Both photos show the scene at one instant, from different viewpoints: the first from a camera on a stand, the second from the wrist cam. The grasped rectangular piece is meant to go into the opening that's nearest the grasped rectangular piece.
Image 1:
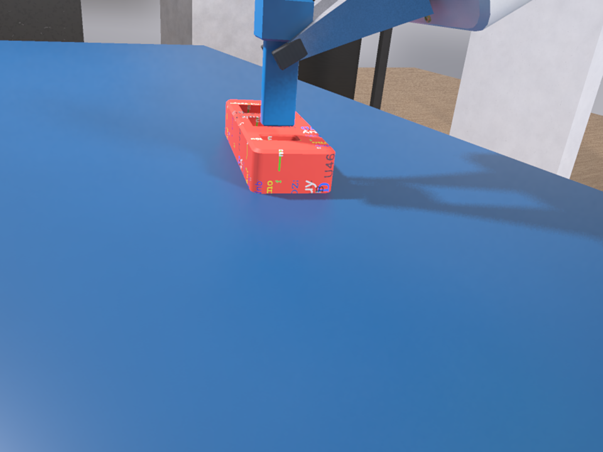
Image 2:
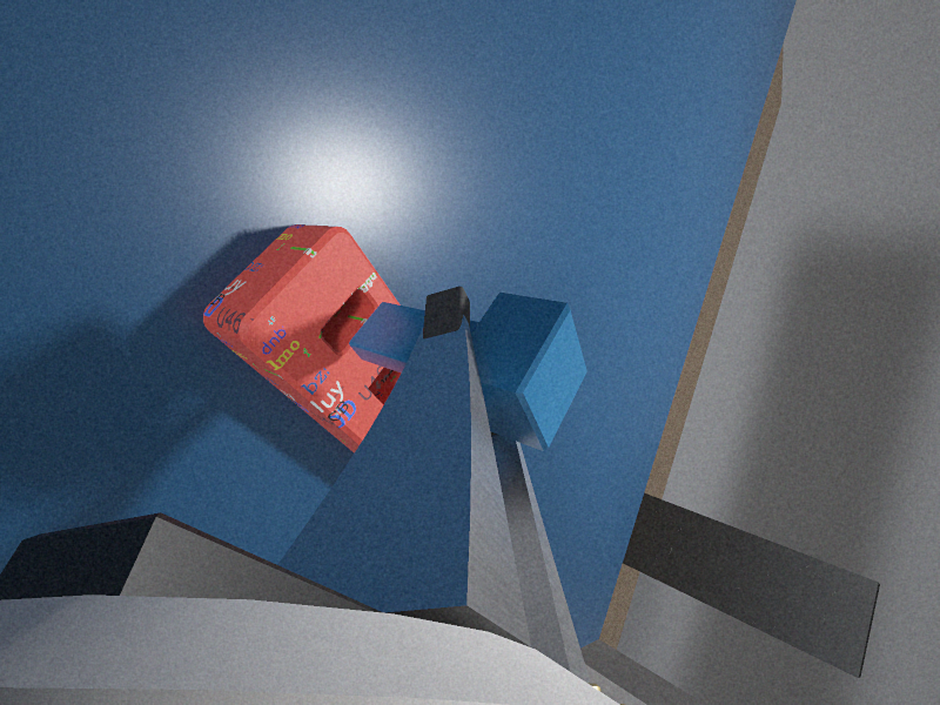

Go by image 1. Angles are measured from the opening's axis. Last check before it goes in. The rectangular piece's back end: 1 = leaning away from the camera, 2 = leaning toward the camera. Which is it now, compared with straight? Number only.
1
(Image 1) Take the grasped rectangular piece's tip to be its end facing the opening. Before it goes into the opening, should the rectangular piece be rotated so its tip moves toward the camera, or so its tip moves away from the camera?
It should be rotated so its tip moves away from the camera.
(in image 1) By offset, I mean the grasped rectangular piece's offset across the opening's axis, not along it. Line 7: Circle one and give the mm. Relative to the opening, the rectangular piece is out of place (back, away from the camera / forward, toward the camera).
Back, away from the camera, 4 mm
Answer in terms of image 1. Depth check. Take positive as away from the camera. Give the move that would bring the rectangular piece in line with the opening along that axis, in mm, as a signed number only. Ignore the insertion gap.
-4
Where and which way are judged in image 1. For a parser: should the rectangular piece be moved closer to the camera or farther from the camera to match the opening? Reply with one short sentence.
It should be moved closer to the camera.
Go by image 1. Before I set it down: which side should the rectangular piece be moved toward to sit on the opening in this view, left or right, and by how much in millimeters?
Right, 2 millimeters
